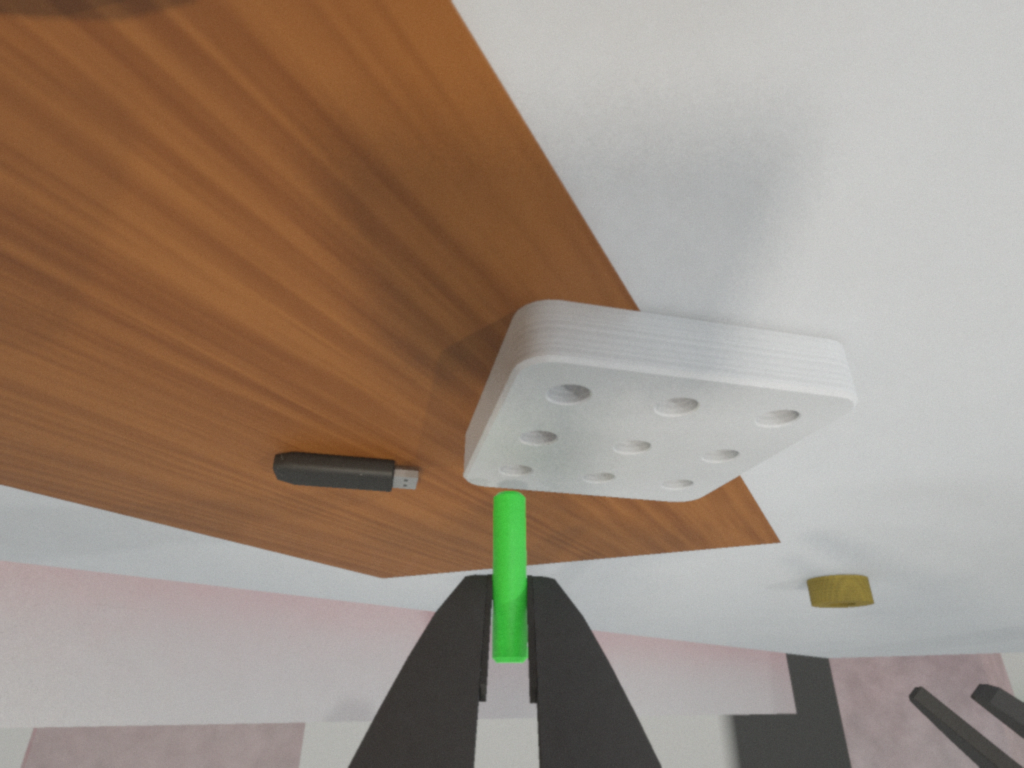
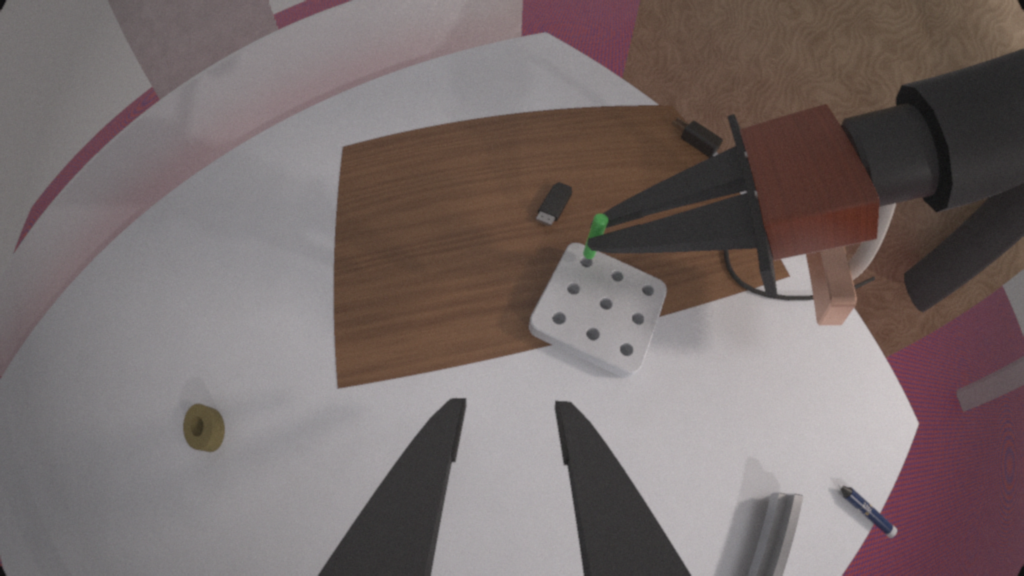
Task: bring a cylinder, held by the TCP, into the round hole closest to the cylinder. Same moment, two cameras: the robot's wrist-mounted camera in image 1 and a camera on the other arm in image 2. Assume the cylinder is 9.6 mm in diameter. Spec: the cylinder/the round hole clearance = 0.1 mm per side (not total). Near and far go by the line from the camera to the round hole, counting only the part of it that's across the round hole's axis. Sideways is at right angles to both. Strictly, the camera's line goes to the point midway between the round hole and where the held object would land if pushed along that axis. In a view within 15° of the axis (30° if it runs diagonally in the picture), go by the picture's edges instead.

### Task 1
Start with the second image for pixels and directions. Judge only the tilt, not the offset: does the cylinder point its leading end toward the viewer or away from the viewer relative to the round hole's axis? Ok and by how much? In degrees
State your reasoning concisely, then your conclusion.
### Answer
If it were straight, the cylinder would be seen about 35° from end-on
It's seen about 34° from end-on
Its back end leans 35 - 34 = 1° toward the viewer, so its leading end points away from the viewer
Answer: 1 degree away

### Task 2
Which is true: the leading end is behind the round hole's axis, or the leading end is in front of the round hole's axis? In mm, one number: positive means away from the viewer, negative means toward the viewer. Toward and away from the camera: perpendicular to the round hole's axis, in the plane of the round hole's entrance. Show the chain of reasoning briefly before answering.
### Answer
The second image: leading end at (588, 254), round hole at (586, 261)
The first image: leading end at (509, 494), round hole at (515, 470)
Let g be the gap along the axis, d the offset away from the second image's camera, and s the offset to the right in the second image
s ≈ -0.1 mm
In the second image it looks 5.8 mm out along the axis: 0.56 g + 0.83 d = 5.8
In the first image it looks 7.1 mm out along the axis: 0.94 g - 0.05 d - 0.33 s = 7.1
Solving: g = 7.6 mm, d = 1.8 mm
Answer: 1.8
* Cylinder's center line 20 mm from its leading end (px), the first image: (509, 562)
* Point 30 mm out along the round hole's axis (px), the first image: (514, 571)
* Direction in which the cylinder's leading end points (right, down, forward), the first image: [0.00, -0.89, 0.46]
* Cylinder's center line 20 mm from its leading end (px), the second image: (593, 239)
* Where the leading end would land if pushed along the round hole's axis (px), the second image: (586, 259)
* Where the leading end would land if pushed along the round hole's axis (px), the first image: (509, 470)

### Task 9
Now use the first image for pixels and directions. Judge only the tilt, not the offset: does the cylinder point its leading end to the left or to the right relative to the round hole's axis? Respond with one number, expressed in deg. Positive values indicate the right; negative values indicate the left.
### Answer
-1
